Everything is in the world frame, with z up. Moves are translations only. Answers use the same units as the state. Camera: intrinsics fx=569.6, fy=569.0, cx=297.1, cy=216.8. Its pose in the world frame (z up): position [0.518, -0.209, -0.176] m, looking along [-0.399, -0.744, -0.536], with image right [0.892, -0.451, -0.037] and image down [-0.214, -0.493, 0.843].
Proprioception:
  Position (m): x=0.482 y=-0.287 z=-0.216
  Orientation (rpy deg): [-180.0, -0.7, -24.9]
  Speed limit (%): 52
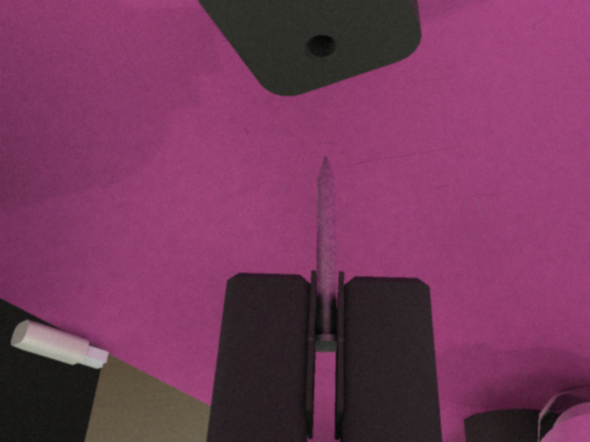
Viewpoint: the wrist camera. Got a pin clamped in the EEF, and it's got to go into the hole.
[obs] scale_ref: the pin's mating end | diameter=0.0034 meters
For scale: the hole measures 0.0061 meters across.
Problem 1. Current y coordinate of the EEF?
-0.287 m
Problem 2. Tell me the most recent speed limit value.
52%
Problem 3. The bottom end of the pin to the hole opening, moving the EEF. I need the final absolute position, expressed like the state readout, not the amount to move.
x=0.481 y=-0.287 z=-0.246
